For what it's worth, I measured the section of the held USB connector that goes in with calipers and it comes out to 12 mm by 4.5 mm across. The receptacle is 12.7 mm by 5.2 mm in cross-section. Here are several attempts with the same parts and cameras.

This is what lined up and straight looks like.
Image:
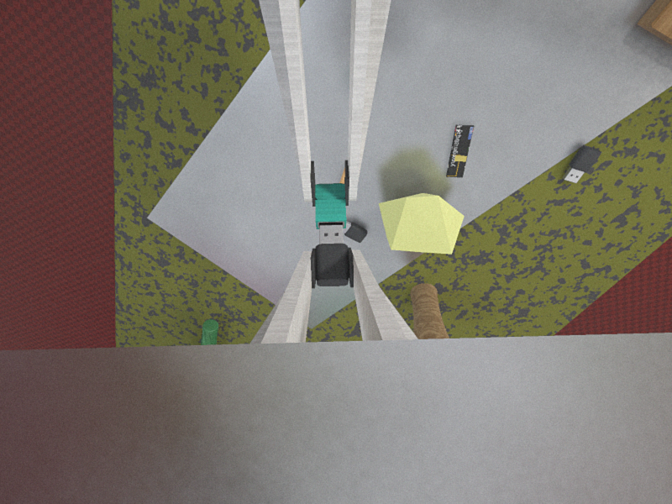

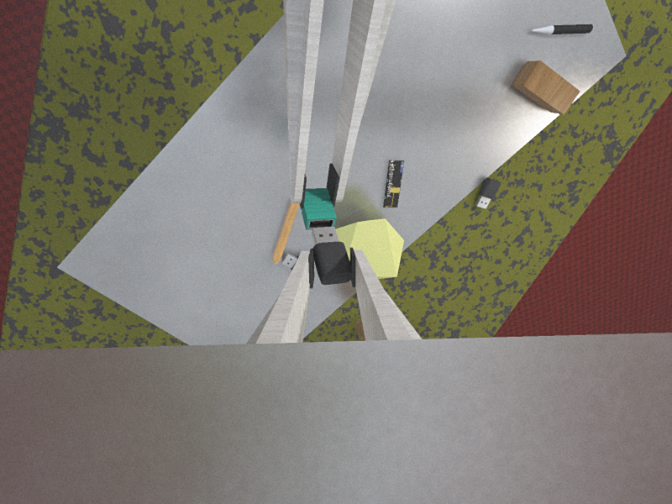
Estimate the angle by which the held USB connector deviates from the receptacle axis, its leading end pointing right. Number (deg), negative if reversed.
0

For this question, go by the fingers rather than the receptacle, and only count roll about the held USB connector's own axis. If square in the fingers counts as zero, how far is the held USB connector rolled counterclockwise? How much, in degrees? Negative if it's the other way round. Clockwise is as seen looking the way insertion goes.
-11

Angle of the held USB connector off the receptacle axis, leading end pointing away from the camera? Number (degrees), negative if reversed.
0
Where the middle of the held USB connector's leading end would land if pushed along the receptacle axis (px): [321, 224]

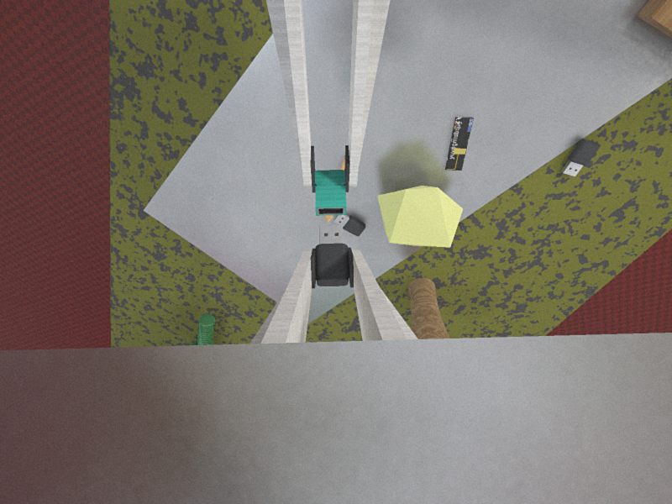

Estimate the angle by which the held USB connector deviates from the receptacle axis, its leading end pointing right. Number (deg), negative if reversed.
0

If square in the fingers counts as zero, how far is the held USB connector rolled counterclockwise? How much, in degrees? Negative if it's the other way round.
0

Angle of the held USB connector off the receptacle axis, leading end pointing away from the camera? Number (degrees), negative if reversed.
0
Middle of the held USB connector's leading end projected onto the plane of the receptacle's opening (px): [330, 216]

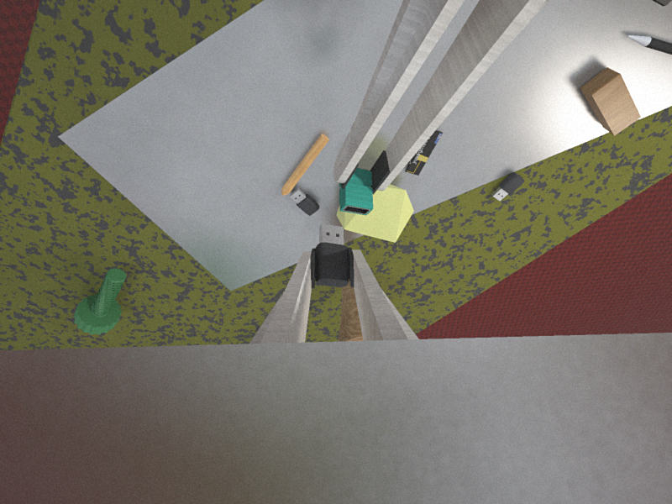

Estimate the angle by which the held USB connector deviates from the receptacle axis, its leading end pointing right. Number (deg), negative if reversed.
-1

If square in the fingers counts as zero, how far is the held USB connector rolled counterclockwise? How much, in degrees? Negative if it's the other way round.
-21

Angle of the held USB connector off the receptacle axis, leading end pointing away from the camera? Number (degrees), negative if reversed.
+6
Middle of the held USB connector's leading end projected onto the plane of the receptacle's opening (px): [331, 209]

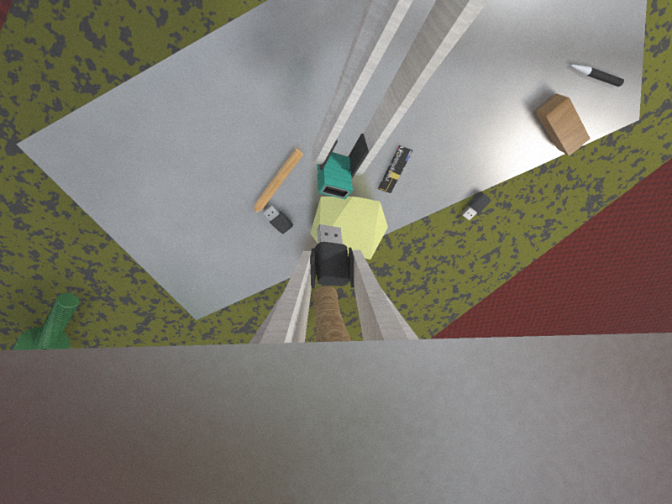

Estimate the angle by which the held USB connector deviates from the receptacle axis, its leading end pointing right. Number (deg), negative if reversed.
-2

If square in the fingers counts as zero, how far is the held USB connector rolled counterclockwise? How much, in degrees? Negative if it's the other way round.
-22

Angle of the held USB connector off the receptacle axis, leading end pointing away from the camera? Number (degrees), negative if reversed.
+2
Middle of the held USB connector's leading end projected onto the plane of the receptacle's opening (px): [327, 204]

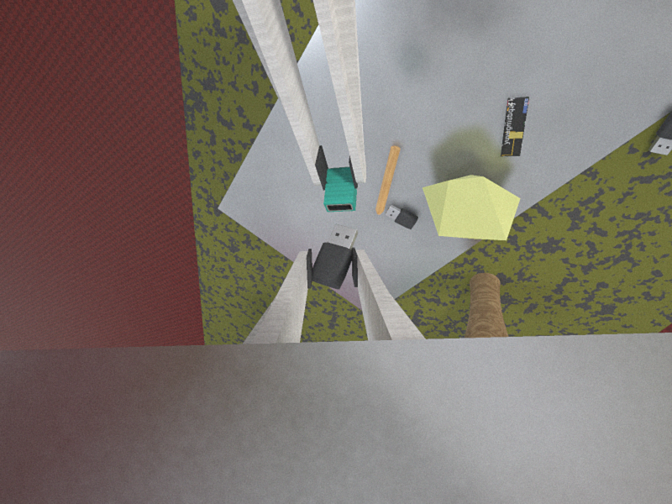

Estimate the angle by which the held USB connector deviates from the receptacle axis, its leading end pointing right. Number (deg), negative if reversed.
+16

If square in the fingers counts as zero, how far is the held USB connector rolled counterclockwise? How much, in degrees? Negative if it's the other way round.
+12

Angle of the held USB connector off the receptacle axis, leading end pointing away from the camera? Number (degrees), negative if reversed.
-5
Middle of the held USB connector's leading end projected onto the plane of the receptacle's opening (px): [348, 206]

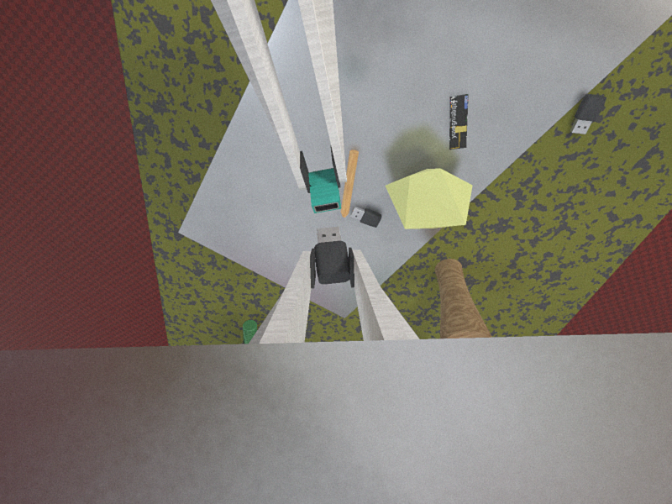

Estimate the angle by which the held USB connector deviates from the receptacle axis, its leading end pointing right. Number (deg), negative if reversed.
-1

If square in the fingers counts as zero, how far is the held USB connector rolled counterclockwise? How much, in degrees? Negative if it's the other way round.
+1

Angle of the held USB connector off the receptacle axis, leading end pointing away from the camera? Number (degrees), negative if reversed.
+12
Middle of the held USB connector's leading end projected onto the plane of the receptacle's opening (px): [325, 203]

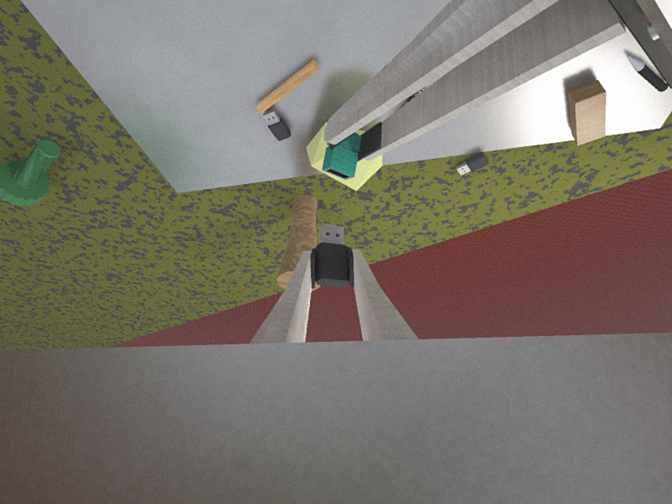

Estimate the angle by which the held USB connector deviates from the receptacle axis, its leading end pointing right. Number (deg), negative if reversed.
-10

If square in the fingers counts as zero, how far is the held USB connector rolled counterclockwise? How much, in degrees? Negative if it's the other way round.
-18

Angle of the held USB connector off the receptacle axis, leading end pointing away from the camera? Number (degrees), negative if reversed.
+20
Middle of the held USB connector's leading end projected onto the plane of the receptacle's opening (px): [341, 173]
